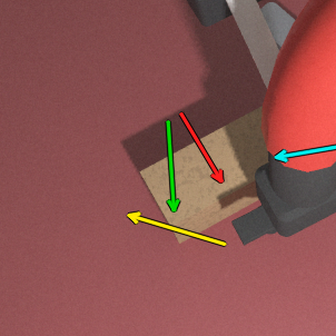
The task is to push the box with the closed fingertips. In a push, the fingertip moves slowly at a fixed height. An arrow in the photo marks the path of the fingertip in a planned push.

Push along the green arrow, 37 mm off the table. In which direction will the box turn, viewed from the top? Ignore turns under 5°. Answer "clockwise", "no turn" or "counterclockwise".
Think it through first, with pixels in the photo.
The push goes from (168, 121) to (174, 209).
In the photo, it goes mostly down.
The center of mass is at (220, 176). Projected to the push's height, it's at (218, 169).
The push's line passes left of the center of mass.
Pushing down, left of the center of mass, turns it counterclockwise.
Answer: counterclockwise
